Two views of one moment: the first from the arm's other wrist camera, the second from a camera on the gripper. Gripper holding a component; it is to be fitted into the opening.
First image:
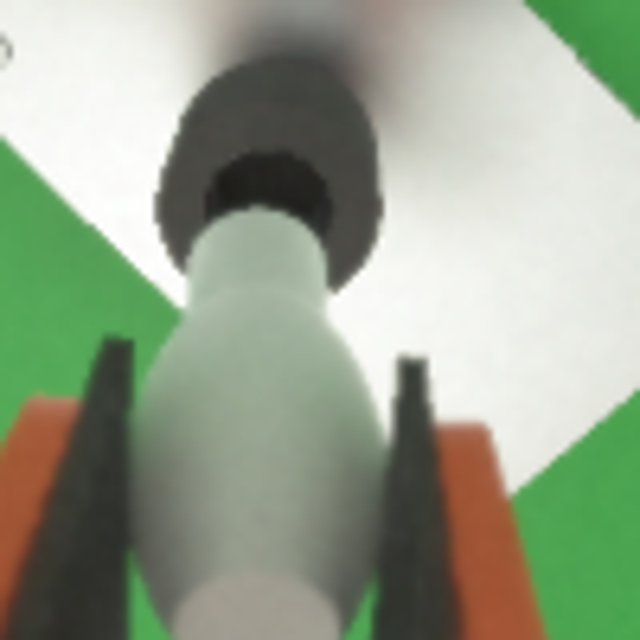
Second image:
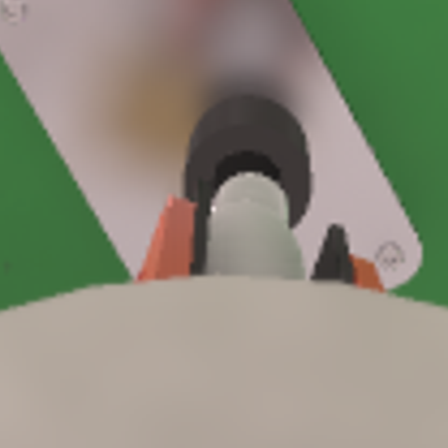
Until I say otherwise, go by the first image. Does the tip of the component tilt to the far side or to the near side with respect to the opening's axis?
near side

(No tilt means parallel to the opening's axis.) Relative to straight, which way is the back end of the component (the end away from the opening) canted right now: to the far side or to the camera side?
Far side

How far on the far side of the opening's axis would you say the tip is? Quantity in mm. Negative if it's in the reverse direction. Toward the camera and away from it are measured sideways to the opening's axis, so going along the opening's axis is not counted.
0.9

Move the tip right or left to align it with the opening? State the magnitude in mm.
right, 0.3 mm

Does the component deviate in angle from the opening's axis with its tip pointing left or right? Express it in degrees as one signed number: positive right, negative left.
-3
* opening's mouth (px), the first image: [268, 210]
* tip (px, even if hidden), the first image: [257, 268]
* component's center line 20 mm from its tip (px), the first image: [257, 394]
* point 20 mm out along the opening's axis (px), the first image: [255, 303]
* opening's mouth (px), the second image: [247, 186]
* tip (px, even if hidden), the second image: [250, 208]
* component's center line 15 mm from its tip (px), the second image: [245, 243]
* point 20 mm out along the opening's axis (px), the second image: [245, 238]
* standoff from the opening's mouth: 11.0 mm
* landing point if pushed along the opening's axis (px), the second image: [251, 181]
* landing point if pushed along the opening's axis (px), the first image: [263, 220]
